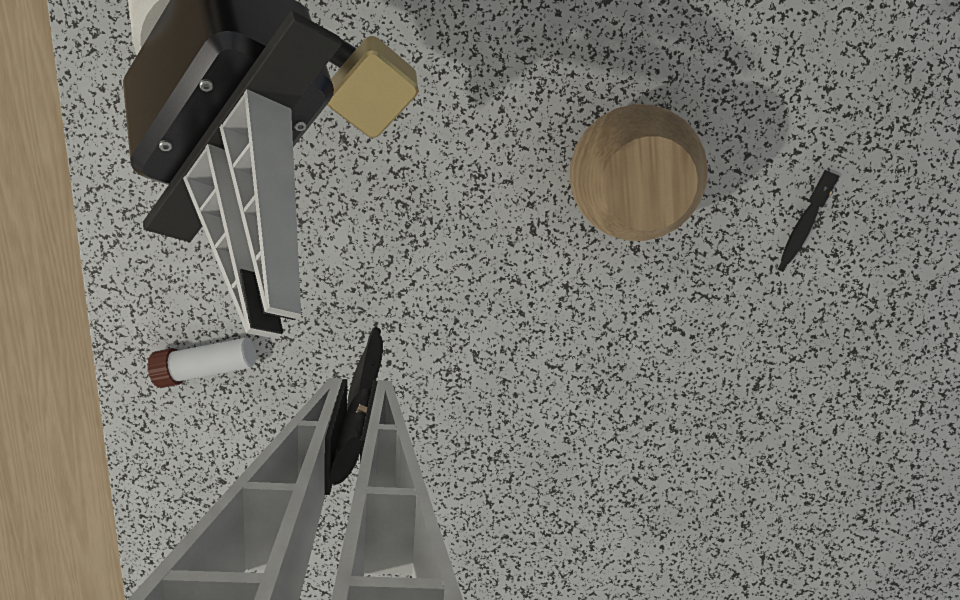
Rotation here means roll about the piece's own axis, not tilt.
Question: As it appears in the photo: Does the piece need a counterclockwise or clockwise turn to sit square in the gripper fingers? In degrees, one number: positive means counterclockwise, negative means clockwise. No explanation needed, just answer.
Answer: 23

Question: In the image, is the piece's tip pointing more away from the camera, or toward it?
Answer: away
